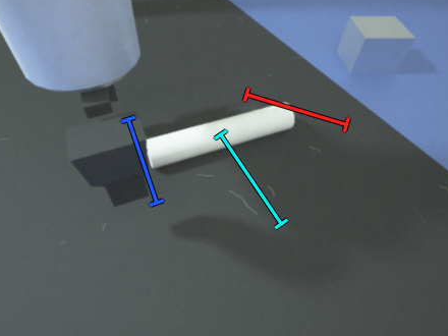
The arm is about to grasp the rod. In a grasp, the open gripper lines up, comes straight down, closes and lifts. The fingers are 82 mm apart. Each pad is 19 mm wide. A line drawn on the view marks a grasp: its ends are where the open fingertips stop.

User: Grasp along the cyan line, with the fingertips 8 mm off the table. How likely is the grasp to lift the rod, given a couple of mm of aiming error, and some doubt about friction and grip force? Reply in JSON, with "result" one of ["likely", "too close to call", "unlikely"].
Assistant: {"result": "unlikely"}
